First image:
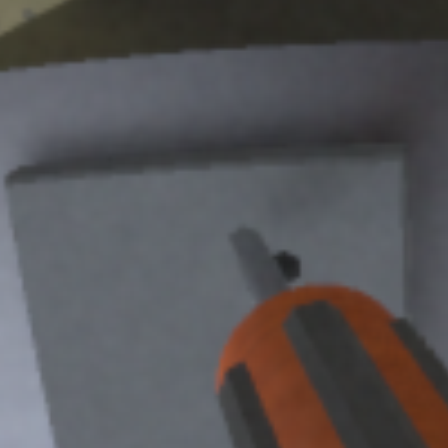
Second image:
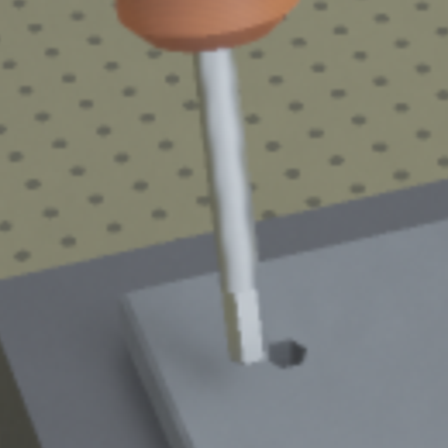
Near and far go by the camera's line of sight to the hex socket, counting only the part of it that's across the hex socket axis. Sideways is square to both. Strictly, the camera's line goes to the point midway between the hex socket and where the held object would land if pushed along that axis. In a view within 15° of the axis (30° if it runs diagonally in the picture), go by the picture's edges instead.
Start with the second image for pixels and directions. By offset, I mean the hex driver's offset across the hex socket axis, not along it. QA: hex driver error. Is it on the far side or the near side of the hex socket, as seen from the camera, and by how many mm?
Near side, 6 mm
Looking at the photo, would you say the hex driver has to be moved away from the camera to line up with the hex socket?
Yes
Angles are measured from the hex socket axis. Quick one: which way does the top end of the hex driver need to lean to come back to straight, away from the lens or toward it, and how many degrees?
Toward the lens, 17°
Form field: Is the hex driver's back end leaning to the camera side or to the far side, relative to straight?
The back end leans 17° to the far side.
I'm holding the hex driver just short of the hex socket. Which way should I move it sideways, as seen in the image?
Right.
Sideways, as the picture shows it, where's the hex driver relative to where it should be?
Too far left
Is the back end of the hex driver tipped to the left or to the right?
left
